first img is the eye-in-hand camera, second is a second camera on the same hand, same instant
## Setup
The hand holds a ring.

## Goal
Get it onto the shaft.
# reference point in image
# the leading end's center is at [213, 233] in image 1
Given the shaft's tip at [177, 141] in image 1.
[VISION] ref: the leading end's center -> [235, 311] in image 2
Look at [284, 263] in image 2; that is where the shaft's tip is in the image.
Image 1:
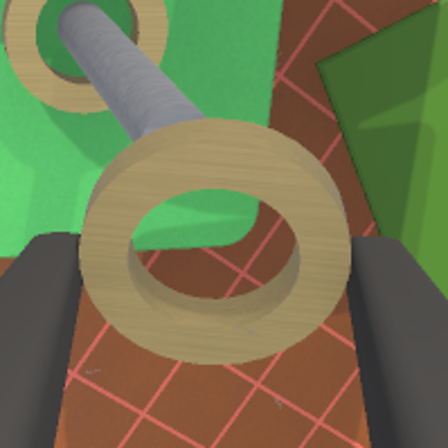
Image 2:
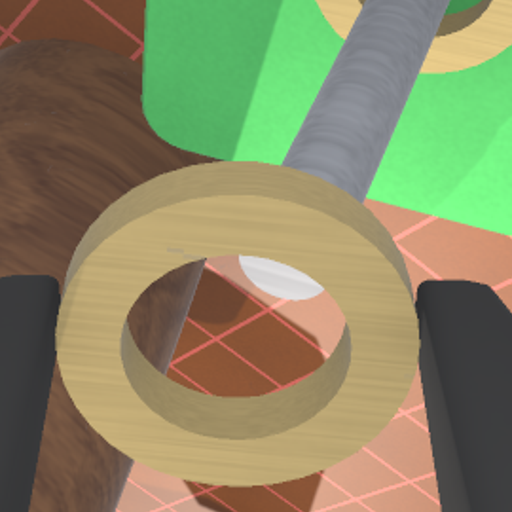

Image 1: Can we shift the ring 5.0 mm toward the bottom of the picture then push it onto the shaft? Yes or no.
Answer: No. That move goes the wrong way. Swing the ring's back end 17.4° to the right and 8.8° toward the top of the picture, pivoting on its leading end. Shift the ring 5.0 mm toward the top of the picture. Then slide it straight on.
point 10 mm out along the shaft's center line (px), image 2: [243, 349]
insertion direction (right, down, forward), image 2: [0.39, -0.64, 0.66]
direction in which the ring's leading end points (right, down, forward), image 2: [0.10, -0.57, 0.82]
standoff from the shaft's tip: 11.5 mm
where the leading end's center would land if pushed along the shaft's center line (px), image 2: [284, 211]
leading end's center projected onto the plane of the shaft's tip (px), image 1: [179, 187]
